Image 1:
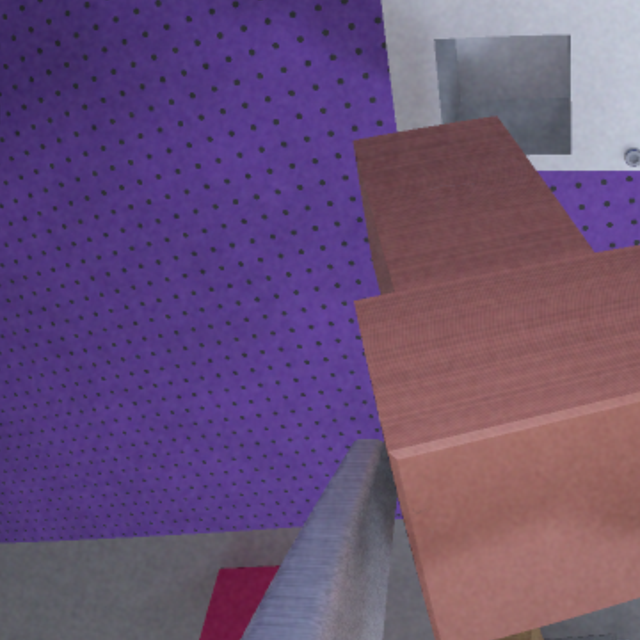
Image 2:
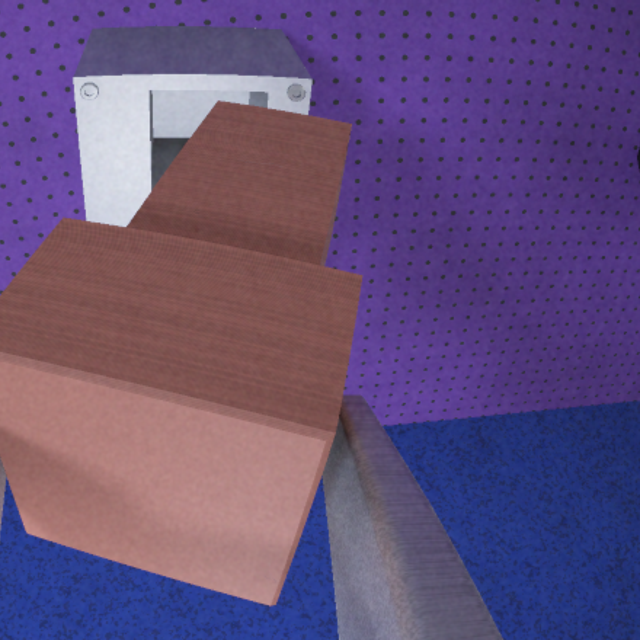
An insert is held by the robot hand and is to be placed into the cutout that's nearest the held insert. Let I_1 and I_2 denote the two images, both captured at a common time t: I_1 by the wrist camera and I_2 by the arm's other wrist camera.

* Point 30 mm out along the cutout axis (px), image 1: (499, 134)
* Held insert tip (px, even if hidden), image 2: (278, 167)
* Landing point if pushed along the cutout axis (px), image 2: (262, 117)
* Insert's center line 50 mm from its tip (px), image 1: (471, 280)
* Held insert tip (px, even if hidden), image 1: (431, 189)
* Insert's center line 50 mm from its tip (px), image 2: (243, 251)

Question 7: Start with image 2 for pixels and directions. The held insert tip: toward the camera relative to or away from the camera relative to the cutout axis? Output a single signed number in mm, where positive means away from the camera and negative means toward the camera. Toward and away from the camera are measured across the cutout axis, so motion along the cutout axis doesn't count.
-6

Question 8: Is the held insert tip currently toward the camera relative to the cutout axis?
Yes
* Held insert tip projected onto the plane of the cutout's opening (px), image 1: (447, 130)
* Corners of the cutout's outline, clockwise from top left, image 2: (148, 90), (268, 92), (260, 191), (151, 191)
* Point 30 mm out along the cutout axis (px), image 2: (212, 178)
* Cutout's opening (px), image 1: (505, 97)

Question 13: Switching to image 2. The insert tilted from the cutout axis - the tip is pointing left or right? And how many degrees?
Right, 18°
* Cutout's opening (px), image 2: (207, 142)
